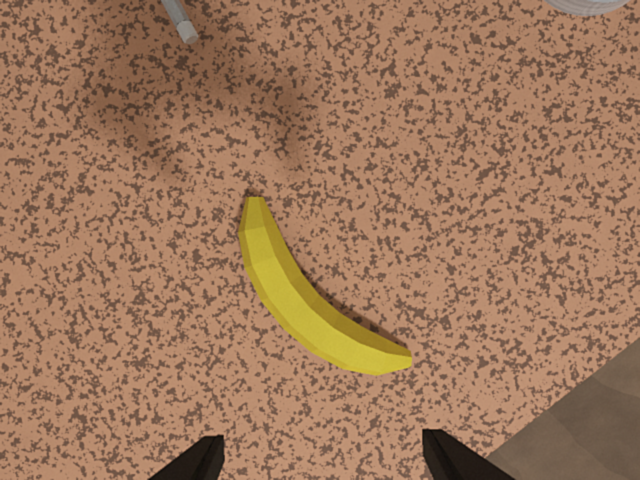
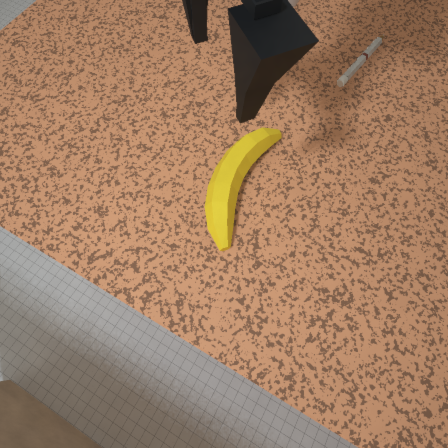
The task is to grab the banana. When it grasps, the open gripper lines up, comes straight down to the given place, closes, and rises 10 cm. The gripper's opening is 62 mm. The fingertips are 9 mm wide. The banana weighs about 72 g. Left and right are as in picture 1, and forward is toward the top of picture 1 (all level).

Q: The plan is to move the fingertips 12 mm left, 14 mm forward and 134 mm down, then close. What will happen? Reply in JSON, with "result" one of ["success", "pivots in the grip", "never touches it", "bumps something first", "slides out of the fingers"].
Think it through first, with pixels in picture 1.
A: Open fingertips: [253, 312] and [351, 309]
Their height above the table: 16 mm
Way in: clear.
The fingers overlap it by 11 mm from their tips.
They meet a corner or a slope.
That's too steep for friction to hold.
Answer: {"result": "slides out of the fingers"}
